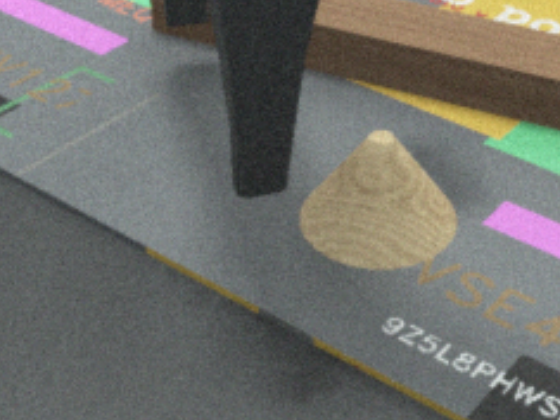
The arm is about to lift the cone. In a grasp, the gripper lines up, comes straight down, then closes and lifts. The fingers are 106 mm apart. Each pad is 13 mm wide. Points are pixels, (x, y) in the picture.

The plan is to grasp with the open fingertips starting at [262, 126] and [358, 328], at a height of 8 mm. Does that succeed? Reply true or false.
false
